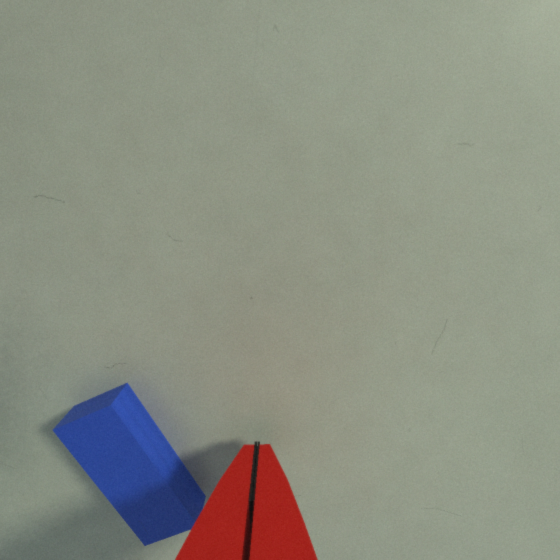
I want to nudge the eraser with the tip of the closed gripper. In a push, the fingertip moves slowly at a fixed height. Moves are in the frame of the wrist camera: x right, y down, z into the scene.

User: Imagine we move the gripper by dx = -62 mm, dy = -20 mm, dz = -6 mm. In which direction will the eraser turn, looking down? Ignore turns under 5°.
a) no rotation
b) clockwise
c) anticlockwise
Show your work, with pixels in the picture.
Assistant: The push goes from [258, 461] to [48, 403].
In the picture, it goes mostly left.
The center of mass is at [136, 466].
The push's line passes above the center of mass.
Pushing left, above the center of mass, turns it counterclockwise.
Answer: c
